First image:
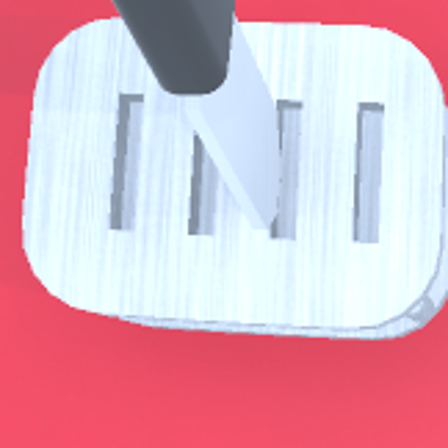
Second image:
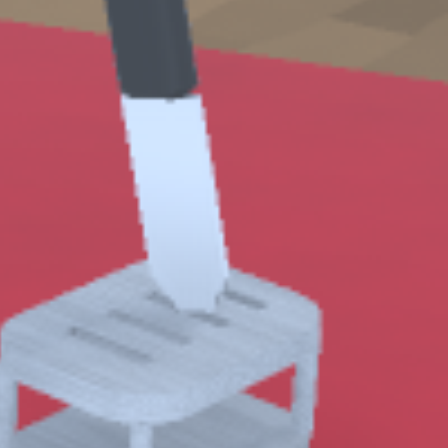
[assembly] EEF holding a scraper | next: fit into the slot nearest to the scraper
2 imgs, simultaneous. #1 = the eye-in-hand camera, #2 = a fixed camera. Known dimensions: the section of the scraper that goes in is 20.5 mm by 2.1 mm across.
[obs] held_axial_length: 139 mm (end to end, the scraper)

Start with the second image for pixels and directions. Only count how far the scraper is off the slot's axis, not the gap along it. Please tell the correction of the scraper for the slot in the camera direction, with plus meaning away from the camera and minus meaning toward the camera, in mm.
+3 mm
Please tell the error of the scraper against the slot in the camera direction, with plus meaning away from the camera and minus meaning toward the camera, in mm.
-3 mm
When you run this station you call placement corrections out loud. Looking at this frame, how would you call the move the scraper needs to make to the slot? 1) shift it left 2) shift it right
1
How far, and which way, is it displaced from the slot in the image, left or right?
2 mm right
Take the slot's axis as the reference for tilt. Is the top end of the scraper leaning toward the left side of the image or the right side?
Left side
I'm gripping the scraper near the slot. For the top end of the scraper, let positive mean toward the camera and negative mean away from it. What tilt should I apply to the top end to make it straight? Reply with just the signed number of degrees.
7
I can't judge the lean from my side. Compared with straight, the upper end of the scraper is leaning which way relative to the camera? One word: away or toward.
away
